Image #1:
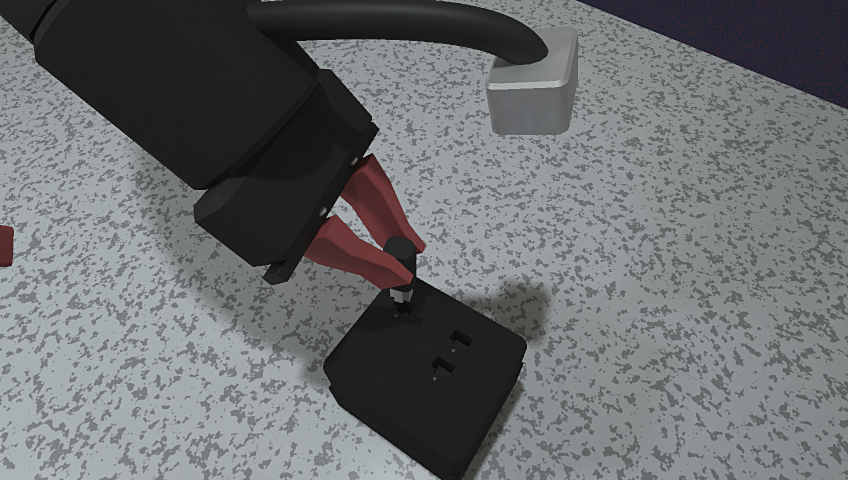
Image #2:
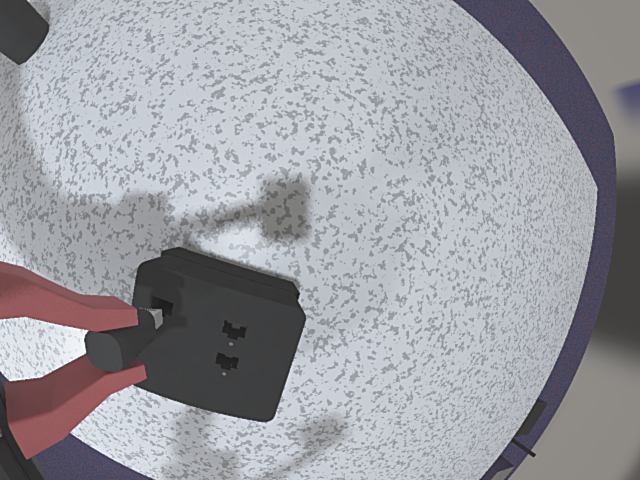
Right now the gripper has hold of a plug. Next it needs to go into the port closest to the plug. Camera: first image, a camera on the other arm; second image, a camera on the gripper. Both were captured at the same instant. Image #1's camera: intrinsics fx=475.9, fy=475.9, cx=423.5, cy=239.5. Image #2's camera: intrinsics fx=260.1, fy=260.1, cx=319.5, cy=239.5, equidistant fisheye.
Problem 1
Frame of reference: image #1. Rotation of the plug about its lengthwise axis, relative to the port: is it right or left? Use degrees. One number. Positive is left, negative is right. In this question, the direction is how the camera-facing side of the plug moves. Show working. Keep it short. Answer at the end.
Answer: Across its tip, its midline runs from (392, 291) to (411, 297)
Matched to the port, that would run from (393, 289) to (410, 299)
So it's rolled about 15° right
Final answer: -15

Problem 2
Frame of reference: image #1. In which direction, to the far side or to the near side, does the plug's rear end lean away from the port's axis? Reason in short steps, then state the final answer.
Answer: If it were straight, the plug would be seen about 29° from end-on
It's seen about 31° from end-on
Its rear end leans 31 - 29 = 2° to the far side, so its tip points to the near side
Final answer: Far side

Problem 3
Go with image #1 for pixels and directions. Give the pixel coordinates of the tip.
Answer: (401, 294)

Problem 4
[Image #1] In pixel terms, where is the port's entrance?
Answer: (404, 304)

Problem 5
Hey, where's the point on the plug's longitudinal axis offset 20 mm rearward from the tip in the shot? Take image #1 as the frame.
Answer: (400, 275)

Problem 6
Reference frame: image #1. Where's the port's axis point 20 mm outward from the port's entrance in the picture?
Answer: (402, 288)

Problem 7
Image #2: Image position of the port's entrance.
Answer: (161, 305)

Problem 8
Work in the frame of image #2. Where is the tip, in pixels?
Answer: (151, 315)

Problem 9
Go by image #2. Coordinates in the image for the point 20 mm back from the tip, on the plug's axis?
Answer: (134, 328)

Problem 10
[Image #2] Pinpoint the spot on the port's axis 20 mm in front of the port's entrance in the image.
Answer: (147, 318)

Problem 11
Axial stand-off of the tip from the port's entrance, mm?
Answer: 13.9 mm

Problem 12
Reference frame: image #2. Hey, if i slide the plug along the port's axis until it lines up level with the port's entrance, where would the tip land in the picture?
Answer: (161, 306)

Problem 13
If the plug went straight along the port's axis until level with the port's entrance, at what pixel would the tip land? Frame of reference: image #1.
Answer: (403, 305)
